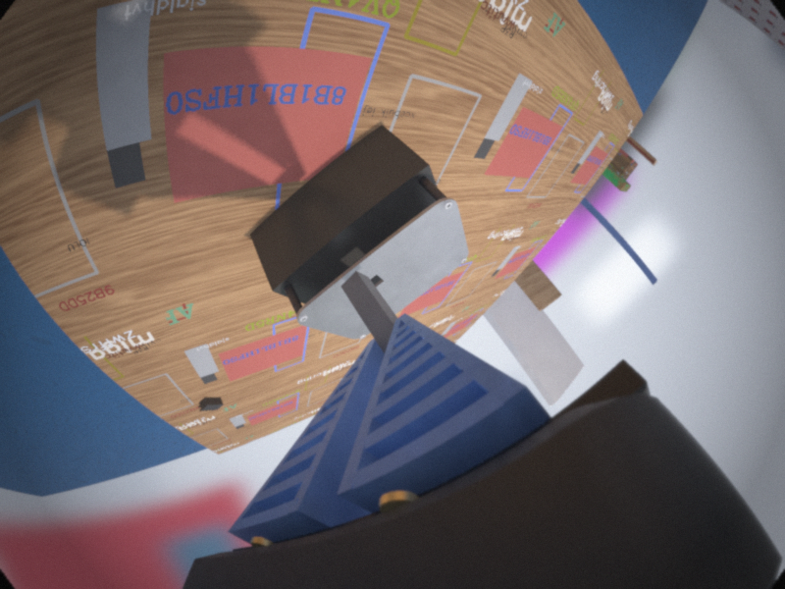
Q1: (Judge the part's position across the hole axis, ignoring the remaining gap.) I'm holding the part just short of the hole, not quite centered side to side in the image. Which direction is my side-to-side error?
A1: Leftward.

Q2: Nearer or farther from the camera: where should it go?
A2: farther

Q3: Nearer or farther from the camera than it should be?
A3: nearer

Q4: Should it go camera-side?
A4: No.

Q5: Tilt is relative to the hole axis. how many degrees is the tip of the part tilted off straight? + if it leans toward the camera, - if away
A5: -5°

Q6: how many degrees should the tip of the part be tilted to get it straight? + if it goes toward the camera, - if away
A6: +5°

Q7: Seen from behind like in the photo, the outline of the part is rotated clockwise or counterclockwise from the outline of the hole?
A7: counterclockwise

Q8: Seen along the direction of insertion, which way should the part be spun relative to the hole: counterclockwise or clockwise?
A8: It should be spun clockwise.

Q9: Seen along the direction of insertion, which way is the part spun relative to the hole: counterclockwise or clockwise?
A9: It's spun counterclockwise.
